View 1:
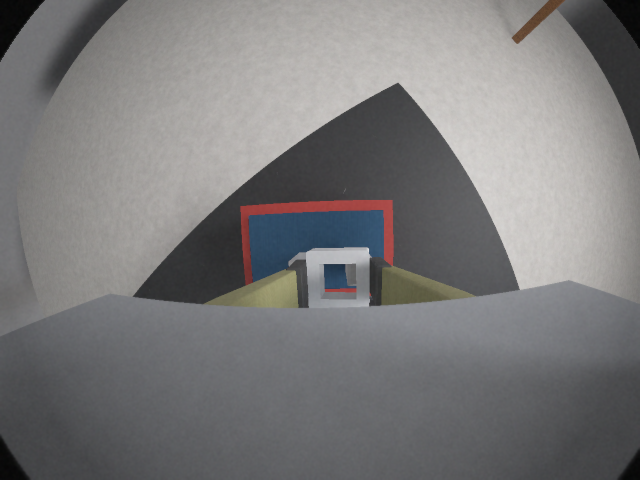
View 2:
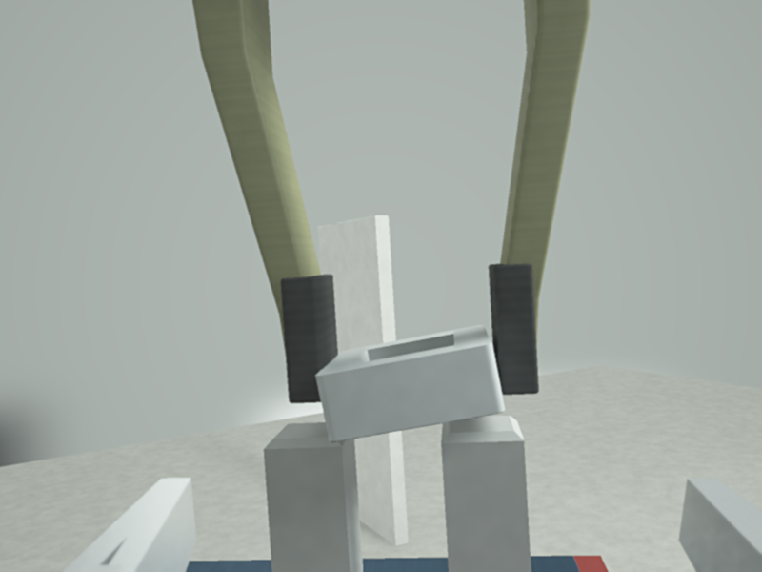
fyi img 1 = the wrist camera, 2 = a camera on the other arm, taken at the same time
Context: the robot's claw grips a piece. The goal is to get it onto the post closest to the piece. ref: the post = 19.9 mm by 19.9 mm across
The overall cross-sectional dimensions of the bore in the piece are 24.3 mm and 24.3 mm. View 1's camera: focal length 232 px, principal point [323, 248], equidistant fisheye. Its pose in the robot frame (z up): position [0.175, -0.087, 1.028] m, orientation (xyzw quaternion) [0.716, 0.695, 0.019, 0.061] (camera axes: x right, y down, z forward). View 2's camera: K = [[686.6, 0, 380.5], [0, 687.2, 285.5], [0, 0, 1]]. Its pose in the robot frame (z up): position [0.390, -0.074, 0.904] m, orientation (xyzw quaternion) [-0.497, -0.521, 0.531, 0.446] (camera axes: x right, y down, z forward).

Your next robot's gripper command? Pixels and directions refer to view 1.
Tilt the piece's tail end 8 degrees right, pivoting on its leading end. Shift the piece 15.3 mm right. Then guide it straight on.
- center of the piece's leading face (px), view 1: [340, 276]
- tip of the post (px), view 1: [361, 273]
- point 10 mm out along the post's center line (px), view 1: [362, 276]
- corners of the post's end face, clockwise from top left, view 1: [350, 263], [371, 262], [371, 283], [350, 284]
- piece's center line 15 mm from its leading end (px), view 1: [337, 281]
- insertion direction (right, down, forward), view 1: [0.06, -0.11, 0.99]
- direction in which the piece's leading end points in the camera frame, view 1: [0.19, -0.12, 0.97]
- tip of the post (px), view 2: [480, 423]
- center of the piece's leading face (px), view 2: [419, 408]
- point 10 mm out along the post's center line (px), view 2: [478, 385]
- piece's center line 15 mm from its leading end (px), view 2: [408, 351]
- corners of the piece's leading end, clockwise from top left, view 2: [352, 404], [494, 379], [505, 412], [327, 443]
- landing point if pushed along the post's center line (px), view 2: [420, 426]
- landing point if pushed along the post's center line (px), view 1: [340, 274]
